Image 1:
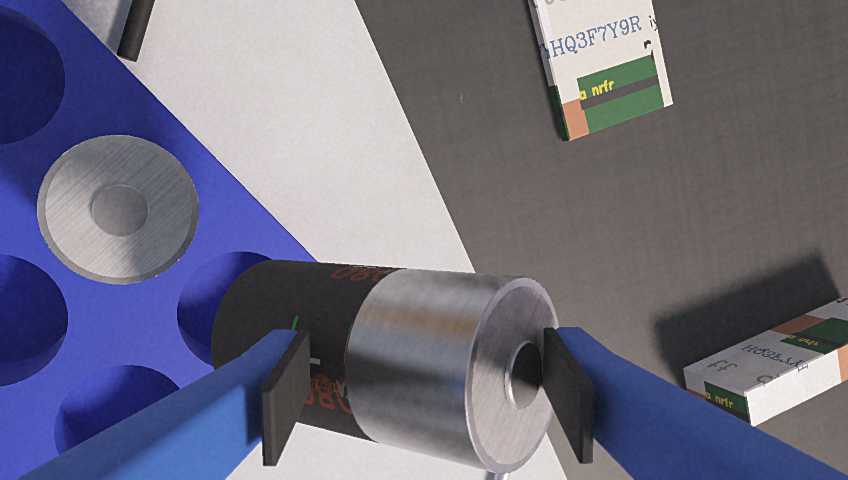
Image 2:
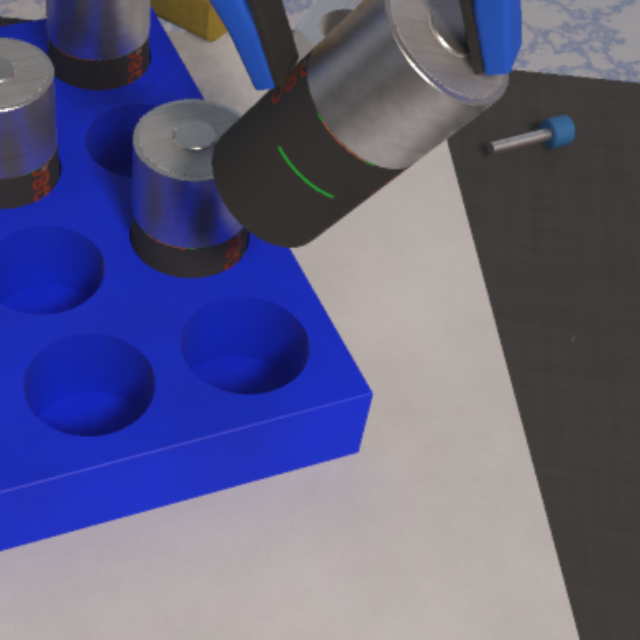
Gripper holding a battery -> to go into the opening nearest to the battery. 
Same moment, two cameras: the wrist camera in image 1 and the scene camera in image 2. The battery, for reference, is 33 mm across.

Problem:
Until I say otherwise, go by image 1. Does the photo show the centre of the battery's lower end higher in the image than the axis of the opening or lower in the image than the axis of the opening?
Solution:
Higher
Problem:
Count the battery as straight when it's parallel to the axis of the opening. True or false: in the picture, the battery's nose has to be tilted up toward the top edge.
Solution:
True
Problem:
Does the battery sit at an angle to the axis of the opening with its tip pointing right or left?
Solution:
Left
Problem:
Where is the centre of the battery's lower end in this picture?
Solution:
[272, 334]
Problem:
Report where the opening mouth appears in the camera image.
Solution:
[240, 311]
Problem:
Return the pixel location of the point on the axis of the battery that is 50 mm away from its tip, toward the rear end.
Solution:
[465, 365]
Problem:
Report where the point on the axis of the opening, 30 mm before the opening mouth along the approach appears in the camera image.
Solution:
[257, 335]
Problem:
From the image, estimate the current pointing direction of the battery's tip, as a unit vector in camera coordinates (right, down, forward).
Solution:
[-0.81, -0.03, 0.59]
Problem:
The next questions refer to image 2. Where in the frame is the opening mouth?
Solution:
[244, 344]
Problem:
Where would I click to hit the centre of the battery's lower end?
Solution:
[269, 186]
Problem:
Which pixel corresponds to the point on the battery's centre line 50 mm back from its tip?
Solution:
[411, 65]
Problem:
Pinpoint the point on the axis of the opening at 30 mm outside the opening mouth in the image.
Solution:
[253, 265]
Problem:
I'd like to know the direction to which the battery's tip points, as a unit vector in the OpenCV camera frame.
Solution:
[-0.49, 0.37, 0.79]
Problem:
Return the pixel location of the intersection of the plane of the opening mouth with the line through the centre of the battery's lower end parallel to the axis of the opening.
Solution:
[251, 330]
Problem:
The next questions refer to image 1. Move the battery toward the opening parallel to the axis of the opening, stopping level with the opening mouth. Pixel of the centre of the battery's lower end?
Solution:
[240, 293]
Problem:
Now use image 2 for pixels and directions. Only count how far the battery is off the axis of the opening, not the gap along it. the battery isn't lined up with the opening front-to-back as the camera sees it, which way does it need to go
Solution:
forward, toward the camera
